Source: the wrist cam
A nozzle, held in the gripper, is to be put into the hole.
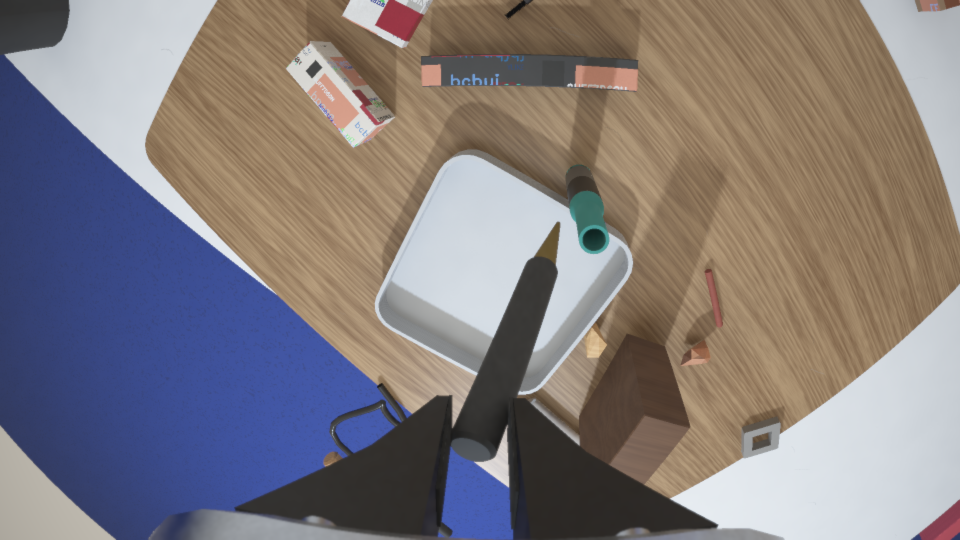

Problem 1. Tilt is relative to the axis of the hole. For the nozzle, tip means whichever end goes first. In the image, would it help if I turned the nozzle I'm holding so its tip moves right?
No
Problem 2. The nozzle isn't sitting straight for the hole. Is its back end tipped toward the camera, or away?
Away
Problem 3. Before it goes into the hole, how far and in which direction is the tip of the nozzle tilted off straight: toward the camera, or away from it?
8° toward the camera
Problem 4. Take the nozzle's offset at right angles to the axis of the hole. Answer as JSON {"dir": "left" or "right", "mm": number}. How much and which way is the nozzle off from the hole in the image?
{"dir": "left", "mm": 12.0}
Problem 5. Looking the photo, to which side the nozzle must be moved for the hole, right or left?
Right
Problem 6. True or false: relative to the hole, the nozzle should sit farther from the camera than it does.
True
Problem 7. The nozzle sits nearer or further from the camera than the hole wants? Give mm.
Nearer, 8.7 mm.
